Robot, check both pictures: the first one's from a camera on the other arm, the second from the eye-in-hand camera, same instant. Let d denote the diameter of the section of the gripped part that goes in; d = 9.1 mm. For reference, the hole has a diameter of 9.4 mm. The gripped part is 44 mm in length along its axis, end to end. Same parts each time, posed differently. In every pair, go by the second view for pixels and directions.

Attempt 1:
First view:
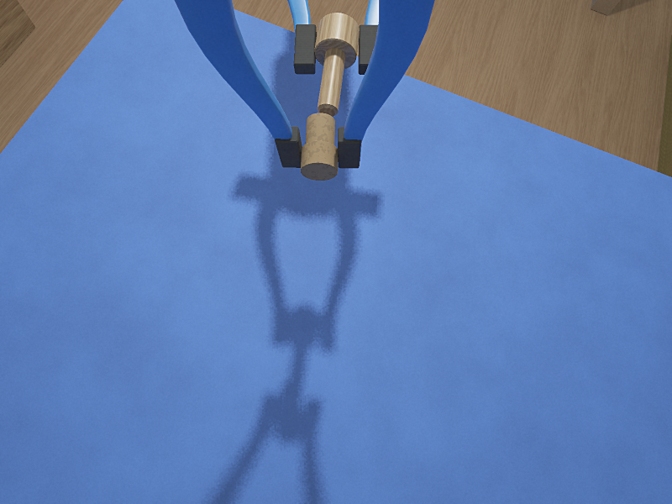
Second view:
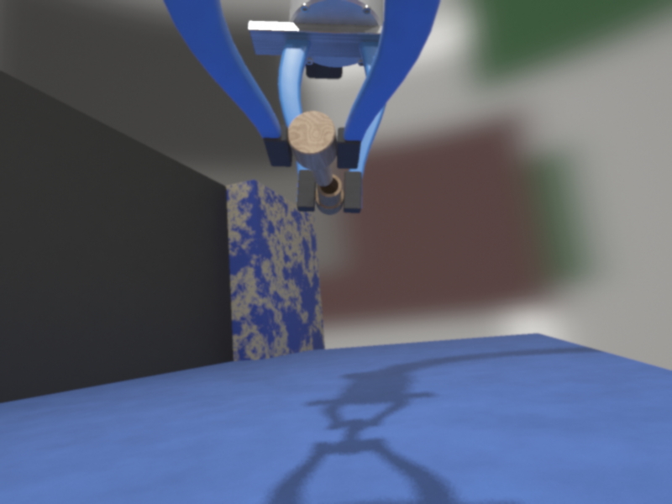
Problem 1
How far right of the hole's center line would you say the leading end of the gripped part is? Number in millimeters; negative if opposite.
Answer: -2.6
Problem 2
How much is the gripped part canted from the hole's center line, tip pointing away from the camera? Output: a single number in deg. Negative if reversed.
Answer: -1
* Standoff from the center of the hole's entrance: 2.9 mm

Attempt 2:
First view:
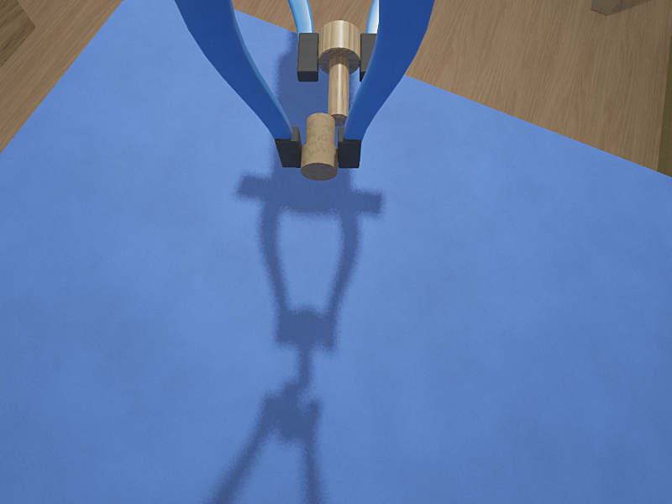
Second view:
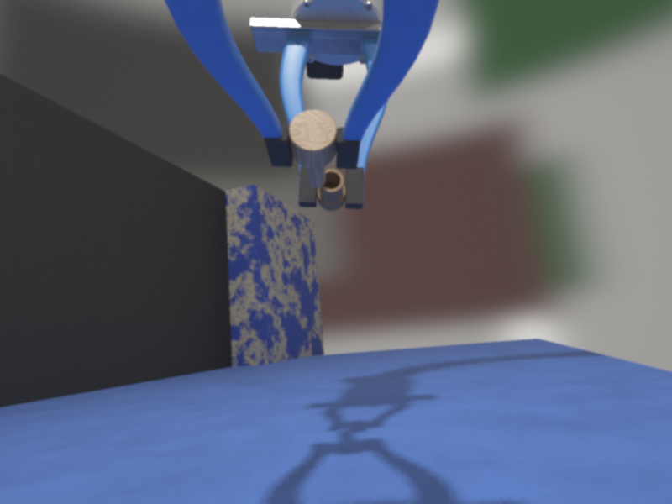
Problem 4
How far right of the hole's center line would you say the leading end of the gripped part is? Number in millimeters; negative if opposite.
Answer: -7.4
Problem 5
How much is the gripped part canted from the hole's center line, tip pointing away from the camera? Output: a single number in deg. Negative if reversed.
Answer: -3
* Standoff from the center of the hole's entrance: 0.5 mm
